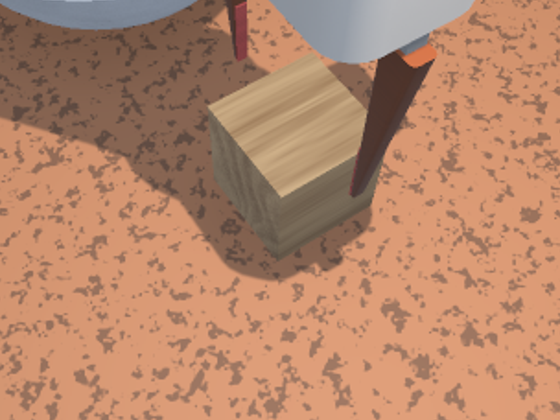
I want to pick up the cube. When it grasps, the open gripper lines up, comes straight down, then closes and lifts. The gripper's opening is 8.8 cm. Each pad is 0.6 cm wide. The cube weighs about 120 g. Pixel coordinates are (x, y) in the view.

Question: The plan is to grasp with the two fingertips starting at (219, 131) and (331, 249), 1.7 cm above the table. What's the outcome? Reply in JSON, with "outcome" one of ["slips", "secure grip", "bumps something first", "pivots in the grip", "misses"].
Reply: {"outcome": "secure grip"}
